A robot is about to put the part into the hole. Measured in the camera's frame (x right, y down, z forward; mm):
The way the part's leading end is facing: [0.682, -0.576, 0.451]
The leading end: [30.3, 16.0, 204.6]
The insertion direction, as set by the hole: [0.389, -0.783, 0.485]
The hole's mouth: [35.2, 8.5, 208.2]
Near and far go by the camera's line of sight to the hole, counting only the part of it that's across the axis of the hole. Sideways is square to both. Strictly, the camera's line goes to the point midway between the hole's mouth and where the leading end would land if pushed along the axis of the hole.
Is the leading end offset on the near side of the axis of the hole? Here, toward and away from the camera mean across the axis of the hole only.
no
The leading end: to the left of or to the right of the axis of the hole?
left
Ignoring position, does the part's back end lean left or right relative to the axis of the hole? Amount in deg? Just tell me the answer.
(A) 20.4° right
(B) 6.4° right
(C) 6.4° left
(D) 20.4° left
D
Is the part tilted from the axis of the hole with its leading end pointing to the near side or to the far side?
far side
